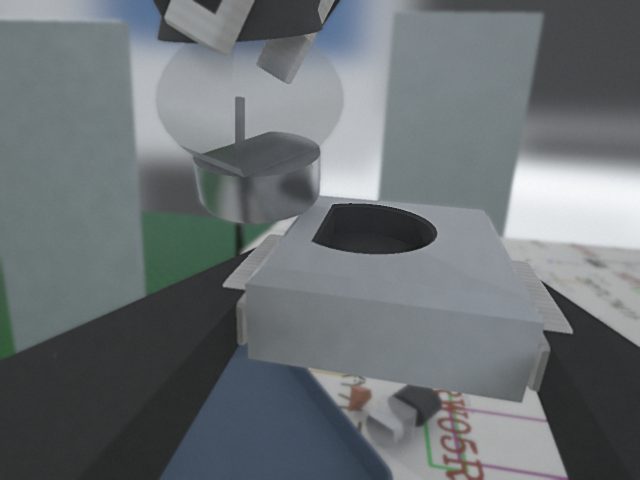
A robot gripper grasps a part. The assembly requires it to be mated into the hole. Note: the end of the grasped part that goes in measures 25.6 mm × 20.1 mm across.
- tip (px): (261, 195)
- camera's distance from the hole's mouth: 8.2 cm
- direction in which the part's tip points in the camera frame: [0.00, 0.84, 0.54]
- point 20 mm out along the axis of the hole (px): (373, 119)
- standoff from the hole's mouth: 0.23 cm
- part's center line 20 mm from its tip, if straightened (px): (259, 97)
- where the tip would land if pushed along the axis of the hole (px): (261, 205)
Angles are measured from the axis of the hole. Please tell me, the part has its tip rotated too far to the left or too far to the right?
Too far to the right.
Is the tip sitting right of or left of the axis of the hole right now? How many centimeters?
left, 2.14 cm
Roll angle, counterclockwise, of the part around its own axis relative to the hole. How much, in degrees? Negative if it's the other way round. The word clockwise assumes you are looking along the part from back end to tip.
-29
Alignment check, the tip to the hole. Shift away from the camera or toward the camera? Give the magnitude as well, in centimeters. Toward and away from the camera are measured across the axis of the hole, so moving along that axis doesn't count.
toward, 1.04 cm
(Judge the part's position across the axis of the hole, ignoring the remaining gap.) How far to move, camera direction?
10.4 mm toward the camera.
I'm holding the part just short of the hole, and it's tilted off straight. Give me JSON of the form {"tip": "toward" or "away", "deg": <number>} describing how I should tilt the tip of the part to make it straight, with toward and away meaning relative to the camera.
{"tip": "toward", "deg": 10}
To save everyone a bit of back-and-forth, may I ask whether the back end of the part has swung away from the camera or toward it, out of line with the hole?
Toward
